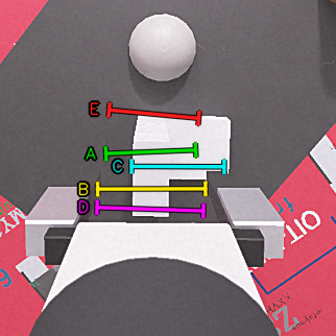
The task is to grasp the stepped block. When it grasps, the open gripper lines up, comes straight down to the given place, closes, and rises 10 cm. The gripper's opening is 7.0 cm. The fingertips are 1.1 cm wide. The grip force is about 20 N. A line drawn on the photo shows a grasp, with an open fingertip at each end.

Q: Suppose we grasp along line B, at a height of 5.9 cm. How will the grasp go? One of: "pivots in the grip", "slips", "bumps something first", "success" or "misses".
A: misses
